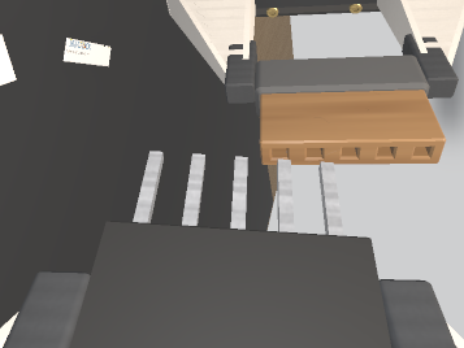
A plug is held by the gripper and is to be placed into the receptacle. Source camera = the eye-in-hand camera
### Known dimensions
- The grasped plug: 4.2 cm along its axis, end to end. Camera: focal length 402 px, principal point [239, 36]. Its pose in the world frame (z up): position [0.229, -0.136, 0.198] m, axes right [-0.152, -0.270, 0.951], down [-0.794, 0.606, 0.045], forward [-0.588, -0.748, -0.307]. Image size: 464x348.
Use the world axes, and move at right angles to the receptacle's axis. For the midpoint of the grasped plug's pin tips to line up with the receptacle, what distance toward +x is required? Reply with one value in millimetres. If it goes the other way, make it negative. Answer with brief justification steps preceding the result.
Move to the right ≈ 22.3 mm, along [-0.01, -0.22, 0.97]
Move away from the viewer ≈ 15.5 mm, along [-1.00, 0.00, -0.01]
x: 22.3 × -0.01 + 15.5 × -1.0 = -15.7 mm
So: -15.7
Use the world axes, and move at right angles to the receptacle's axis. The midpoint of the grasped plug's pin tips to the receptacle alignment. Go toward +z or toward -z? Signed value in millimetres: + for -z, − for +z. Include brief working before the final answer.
Move to the right ≈ 22.3 mm, along [-0.01, -0.22, 0.97]
Move away from the viewer ≈ 15.5 mm, along [-1.00, 0.00, -0.01]
z: 22.3 × 0.97 + 15.5 × -0.01 = 21.5 mm
So: -21.5
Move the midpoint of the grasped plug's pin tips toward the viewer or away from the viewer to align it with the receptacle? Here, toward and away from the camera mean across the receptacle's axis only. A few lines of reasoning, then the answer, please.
Leading end at [241, 160], receptacle at [349, 153]
Gap along the axis ≈ 11.8 mm
Pushed straight in, it lands at [243, 113]
Its miss has a component of 45.8 px toward the viewer
Scale that way ≈ 2.97 px/mm
Offset = 45.8 / 2.97 = 15.4 mm
So: away
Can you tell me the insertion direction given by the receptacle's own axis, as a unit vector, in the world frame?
[0.00, -0.97, -0.22]
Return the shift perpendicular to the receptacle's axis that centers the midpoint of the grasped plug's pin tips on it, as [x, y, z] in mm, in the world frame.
[-15.7, -4.9, 21.6]
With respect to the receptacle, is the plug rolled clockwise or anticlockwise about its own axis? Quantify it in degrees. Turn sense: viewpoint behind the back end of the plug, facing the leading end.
clockwise, 8°
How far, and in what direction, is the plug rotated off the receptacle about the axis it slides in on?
8 degrees clockwise
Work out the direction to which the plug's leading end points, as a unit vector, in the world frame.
[0.09, -0.97, -0.21]
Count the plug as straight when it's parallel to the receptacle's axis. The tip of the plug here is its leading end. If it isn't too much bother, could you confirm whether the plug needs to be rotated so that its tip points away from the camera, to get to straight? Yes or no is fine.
Yes
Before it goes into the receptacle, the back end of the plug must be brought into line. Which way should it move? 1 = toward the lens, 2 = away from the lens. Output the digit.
1
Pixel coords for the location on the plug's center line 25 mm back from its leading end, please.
[233, 317]
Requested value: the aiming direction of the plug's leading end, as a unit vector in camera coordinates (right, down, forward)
[0.05, -0.67, 0.74]
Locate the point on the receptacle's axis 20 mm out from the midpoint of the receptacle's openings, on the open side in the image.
[367, 242]
